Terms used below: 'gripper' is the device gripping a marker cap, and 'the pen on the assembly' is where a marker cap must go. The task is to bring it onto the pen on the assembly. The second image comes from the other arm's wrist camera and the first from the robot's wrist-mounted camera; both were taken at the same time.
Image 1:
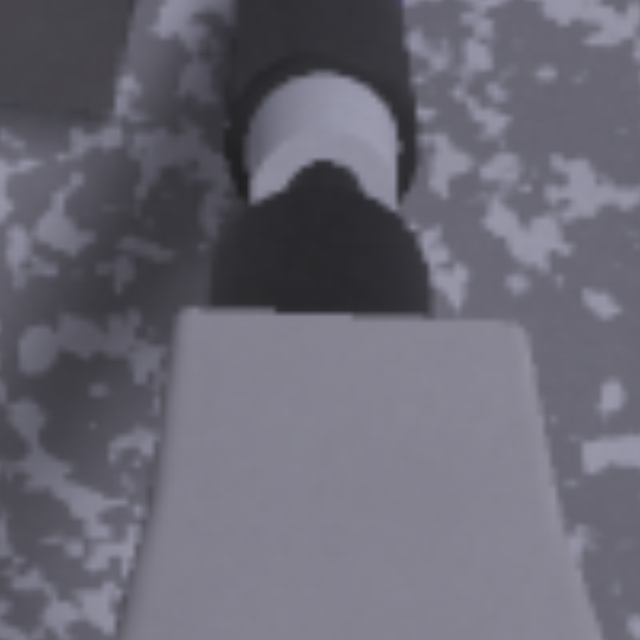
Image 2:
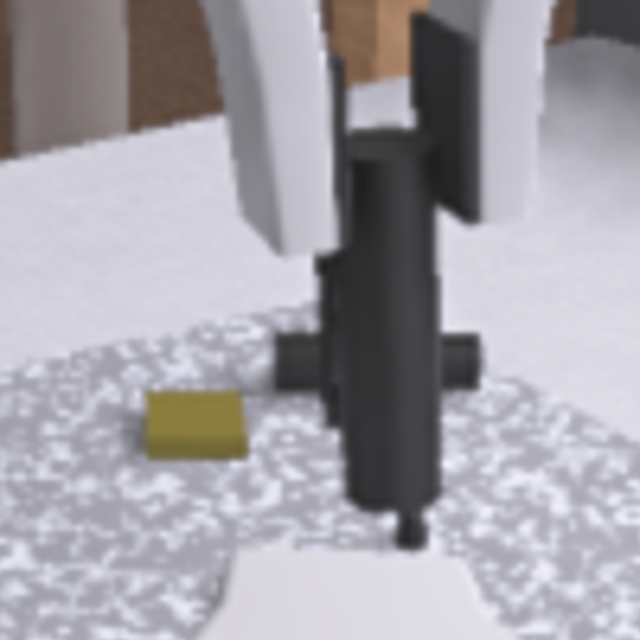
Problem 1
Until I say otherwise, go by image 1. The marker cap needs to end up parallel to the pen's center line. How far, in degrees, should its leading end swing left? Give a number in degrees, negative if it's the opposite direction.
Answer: 1

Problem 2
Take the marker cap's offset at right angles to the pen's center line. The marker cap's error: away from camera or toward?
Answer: Away from the camera.

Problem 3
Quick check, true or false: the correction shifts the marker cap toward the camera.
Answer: True

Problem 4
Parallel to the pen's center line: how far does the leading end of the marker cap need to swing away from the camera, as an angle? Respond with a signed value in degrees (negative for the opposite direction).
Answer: 4

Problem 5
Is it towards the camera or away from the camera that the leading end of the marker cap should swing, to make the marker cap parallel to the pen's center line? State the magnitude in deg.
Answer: away, 4°
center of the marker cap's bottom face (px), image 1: (319, 285)
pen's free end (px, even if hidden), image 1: (325, 236)
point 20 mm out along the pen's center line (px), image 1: (328, 339)
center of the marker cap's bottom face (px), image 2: (392, 493)
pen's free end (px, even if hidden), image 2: (413, 495)
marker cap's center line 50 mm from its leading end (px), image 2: (383, 174)
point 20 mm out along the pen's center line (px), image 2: (420, 374)
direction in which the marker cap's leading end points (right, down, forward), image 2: [0.04, 0.87, 0.50]
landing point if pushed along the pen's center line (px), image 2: (392, 497)
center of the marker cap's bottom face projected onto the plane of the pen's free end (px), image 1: (319, 282)
